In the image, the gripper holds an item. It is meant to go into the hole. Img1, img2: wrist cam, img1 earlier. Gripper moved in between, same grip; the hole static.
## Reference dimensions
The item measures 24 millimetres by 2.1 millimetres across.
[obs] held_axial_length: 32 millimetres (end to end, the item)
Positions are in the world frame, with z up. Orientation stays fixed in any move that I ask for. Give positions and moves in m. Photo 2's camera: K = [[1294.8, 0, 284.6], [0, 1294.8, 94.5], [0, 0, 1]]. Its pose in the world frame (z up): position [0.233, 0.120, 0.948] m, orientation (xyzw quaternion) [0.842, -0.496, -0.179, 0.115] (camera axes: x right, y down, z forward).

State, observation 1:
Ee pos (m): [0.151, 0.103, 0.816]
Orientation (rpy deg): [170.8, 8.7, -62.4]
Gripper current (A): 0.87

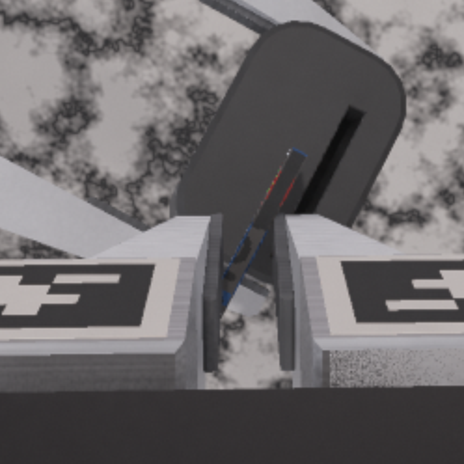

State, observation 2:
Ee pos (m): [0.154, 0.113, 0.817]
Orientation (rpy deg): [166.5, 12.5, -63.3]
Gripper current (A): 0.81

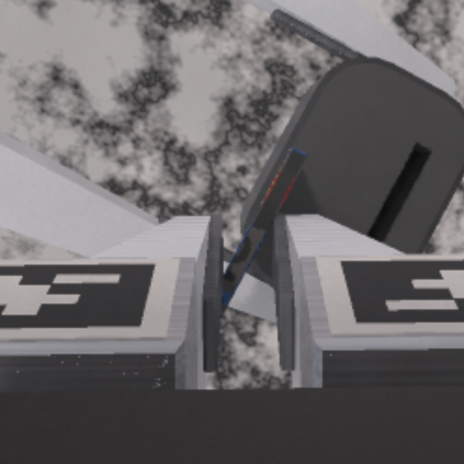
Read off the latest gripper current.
0.81 A
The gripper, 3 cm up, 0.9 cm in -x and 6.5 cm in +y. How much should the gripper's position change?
[-0.009, 0.065, 0.030]
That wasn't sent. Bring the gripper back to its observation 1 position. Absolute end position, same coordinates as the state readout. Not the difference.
[0.151, 0.103, 0.816]
